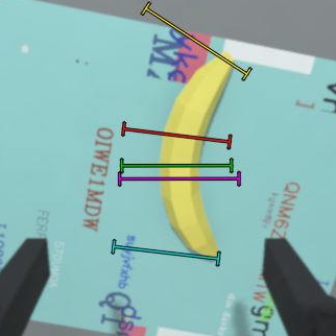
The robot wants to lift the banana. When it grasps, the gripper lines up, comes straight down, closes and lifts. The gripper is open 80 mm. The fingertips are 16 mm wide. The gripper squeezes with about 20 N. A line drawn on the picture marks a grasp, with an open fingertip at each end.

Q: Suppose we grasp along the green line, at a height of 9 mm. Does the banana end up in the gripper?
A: Yes.
